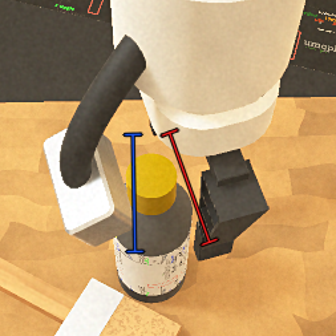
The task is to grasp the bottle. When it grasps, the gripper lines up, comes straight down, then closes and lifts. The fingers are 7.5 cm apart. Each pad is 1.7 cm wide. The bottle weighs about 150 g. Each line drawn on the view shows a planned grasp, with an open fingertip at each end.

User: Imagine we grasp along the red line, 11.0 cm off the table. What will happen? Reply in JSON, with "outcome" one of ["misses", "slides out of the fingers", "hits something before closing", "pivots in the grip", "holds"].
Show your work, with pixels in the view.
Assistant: Open fingertips: [169, 132] and [209, 242]
Way in: clear.
The fingers overlap it by 1.9 cm from their tips.
They meet a corner or a slope.
That's too steep for friction to hold.
Answer: {"outcome": "slides out of the fingers"}
